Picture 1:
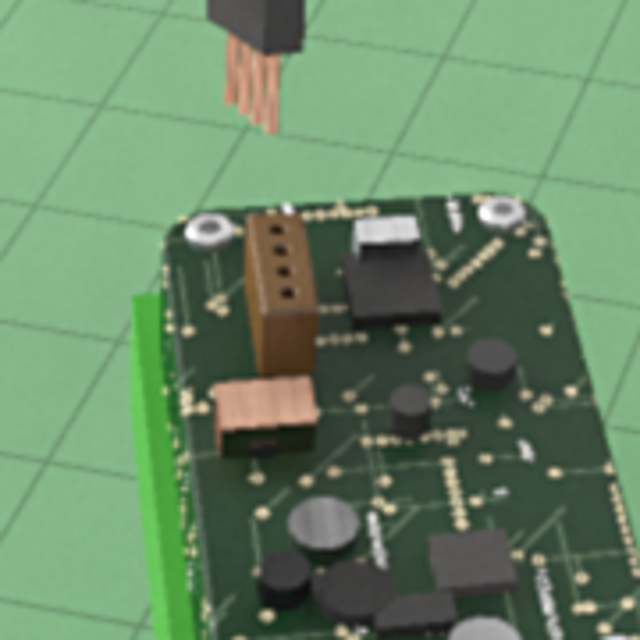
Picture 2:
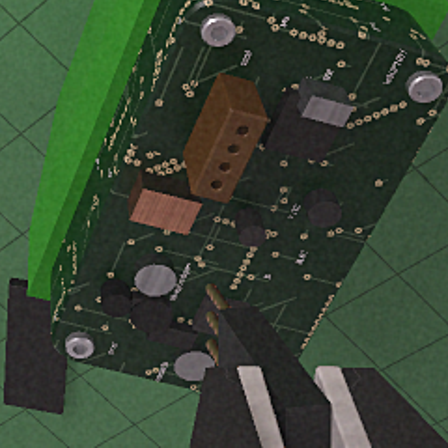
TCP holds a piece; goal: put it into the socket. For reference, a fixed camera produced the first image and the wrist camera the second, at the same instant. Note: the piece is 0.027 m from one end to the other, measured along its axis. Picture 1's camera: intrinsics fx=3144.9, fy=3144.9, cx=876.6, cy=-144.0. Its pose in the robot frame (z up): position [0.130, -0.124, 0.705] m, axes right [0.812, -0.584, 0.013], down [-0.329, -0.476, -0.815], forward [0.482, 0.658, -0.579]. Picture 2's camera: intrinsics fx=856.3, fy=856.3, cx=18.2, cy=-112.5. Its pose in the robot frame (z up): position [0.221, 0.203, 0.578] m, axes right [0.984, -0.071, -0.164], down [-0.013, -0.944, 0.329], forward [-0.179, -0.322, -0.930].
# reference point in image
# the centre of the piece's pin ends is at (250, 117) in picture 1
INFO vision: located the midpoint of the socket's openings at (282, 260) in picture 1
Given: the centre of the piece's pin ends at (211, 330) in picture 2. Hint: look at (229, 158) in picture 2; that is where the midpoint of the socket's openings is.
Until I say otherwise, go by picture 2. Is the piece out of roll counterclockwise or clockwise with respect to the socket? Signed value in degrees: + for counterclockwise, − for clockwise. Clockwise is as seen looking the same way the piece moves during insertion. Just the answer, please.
+16
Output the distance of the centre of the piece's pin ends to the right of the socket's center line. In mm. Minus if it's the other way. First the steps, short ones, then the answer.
Tip at (211, 330), socket at (229, 158)
Gap along the axis ≈ 26.0 mm
Pushed straight in, it lands at (181, 185)
Its miss has a component of 53.4 px left
Scale that way ≈ 6.69 px/mm
Offset = 53.4 / 6.69 = 8.0 mm
Final answer: -8.0
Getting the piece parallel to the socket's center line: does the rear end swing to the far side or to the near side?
Far side
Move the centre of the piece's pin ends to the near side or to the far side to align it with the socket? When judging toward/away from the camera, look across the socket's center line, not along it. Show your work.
Picture 2: tip at (211, 330), socket at (229, 158)
Picture 1: tip at (250, 117), socket at (282, 260)
Let g be the gap along the axis, d the offset away from picture 2's camera, and s the offset to the right in picture 2
s ≈ -8.0 mm
In picture 2 it looks 19.0 mm out along the axis: 0.65 g + 0.76 d + 0.03 s = 19.0
In picture 1 it looks 14.5 mm out along the axis: 0.75 g - 0.5 d + 0.43 s = 14.5
Solving: g = 26.0 mm, d = 3.1 mm
Final answer: Near side
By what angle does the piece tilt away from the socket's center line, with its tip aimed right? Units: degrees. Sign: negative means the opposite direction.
-13
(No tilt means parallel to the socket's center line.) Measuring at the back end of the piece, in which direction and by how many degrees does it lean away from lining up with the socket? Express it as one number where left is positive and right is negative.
-13°
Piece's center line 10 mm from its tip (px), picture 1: (254, 24)
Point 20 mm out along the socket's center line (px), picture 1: (290, 118)
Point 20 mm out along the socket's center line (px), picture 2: (260, 262)
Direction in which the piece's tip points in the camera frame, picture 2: [-0.11, -0.02, 0.99]
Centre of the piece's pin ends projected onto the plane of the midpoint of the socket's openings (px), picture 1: (241, 305)
